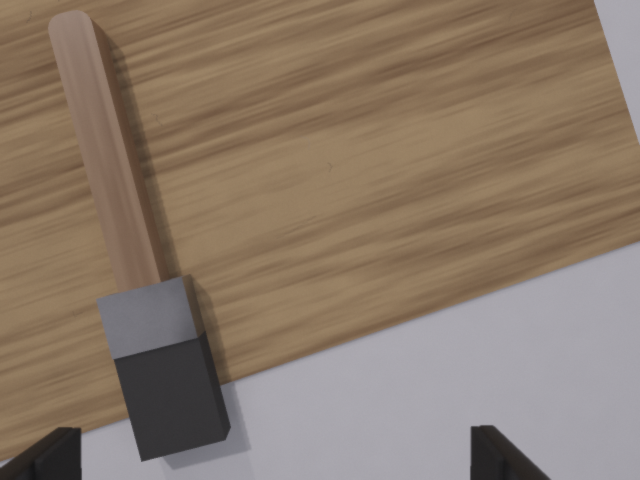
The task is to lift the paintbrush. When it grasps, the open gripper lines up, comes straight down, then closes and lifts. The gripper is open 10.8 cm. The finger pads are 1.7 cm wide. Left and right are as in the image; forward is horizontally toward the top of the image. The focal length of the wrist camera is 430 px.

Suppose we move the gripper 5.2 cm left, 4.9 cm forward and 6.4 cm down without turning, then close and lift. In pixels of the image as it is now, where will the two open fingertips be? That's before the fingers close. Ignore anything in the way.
(39, 262) and (295, 262)

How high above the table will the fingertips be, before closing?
0.8 cm

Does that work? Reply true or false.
true
